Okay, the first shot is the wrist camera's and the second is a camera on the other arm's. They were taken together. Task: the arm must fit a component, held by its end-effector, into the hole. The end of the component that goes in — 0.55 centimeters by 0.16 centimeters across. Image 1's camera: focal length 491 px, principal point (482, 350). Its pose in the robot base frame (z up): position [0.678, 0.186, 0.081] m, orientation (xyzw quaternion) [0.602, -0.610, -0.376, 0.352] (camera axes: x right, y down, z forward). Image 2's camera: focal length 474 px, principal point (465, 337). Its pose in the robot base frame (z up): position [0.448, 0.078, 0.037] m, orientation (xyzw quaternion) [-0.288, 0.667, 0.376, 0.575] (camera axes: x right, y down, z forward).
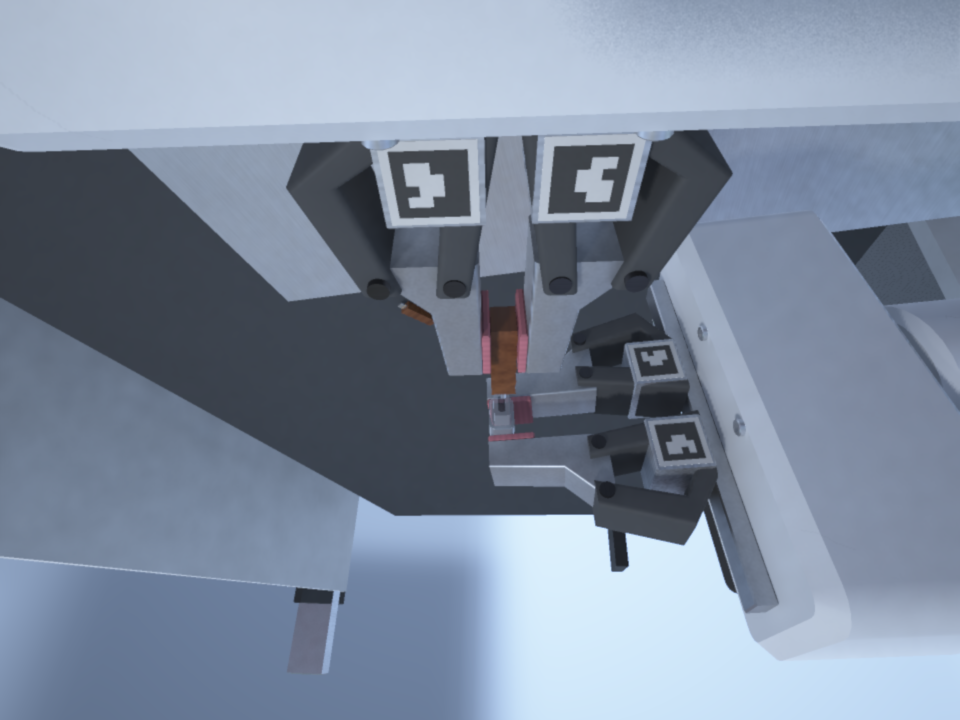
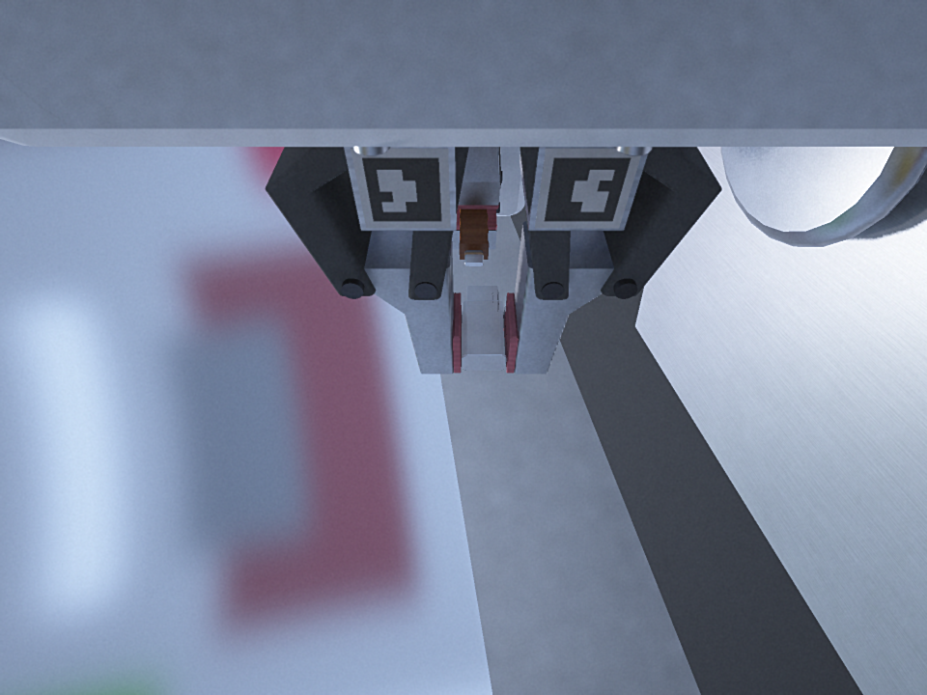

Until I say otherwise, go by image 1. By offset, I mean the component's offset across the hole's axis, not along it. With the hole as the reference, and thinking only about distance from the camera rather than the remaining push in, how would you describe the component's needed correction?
Further from the camera

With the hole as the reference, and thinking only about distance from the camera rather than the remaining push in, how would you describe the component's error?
Closer to the camera than the target
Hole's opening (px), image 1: (501, 403)
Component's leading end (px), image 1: (502, 391)
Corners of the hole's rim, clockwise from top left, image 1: (497, 395), (504, 394), (505, 411), (498, 411)
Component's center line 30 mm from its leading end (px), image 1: (503, 324)
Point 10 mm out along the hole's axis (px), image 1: (502, 385)
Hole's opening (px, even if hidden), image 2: (482, 291)
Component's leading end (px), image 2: (474, 264)
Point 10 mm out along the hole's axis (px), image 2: (481, 265)
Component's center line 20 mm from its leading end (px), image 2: (473, 218)
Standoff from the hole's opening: 10 mm
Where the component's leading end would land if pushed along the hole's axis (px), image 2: (474, 291)
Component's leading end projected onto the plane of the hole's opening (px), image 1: (502, 409)
